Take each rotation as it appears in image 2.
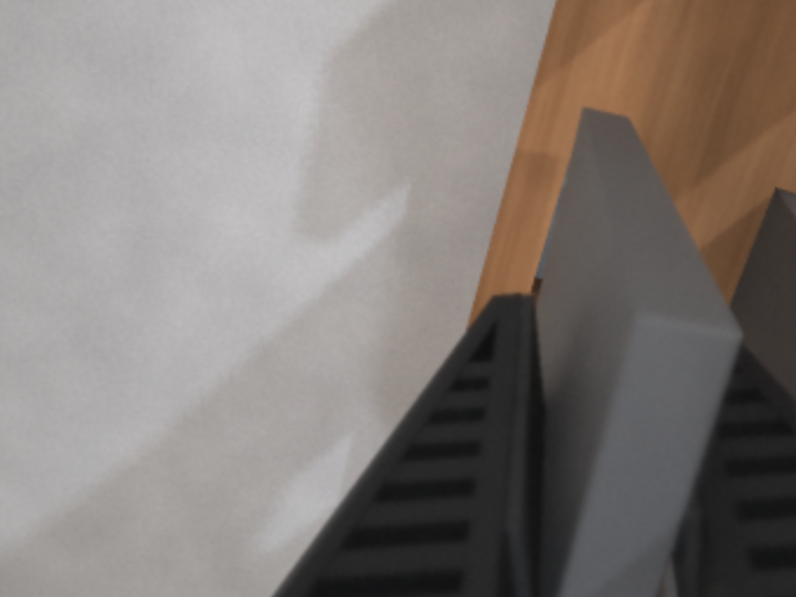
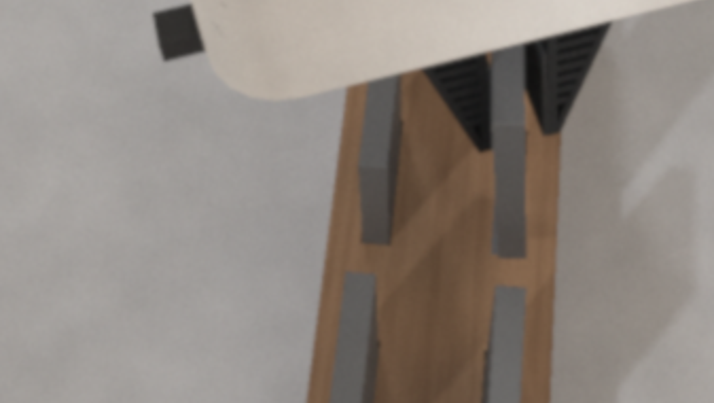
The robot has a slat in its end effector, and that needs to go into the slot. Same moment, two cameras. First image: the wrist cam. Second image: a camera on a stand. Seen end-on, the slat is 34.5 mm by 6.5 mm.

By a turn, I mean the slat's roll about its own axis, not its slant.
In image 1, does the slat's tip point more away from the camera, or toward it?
Away

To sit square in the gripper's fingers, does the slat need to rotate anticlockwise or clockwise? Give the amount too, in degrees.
Anticlockwise, 16 degrees

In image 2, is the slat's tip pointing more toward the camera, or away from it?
Away
